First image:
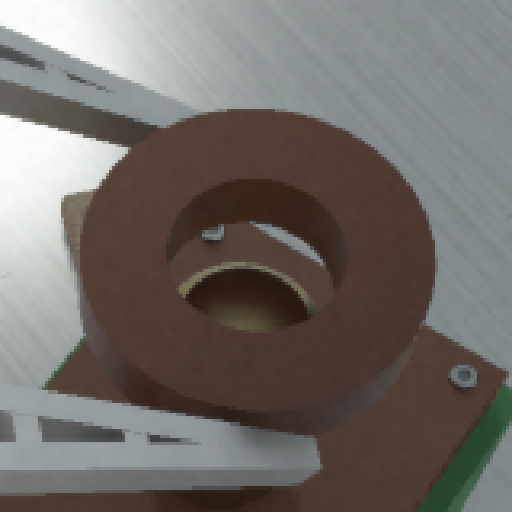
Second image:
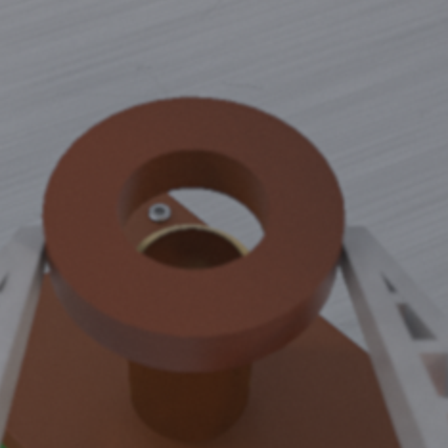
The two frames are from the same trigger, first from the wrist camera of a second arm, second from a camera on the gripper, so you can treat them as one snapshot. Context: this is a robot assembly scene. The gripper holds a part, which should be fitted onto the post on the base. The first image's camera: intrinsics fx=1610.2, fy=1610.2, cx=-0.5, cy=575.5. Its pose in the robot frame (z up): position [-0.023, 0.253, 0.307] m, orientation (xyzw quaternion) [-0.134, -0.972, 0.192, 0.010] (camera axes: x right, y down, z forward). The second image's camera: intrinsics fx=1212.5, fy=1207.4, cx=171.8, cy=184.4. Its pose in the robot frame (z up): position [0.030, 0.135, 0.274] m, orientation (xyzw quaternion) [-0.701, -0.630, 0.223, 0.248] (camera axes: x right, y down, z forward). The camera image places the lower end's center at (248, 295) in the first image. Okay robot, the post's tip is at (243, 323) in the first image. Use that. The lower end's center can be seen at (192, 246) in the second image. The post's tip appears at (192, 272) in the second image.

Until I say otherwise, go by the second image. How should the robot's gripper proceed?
It's lined up and straight, so push it straight on.
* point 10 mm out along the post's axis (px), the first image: (252, 283)
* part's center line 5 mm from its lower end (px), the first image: (252, 274)
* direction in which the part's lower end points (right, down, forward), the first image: [0.03, 0.38, 0.93]
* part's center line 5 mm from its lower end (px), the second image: (193, 227)
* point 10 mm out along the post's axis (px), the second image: (192, 234)
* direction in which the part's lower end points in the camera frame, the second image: [0.00, 0.63, 0.78]
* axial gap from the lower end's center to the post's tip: 7.2 mm
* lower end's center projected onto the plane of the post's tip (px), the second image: (192, 273)
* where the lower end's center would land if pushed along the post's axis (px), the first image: (242, 323)
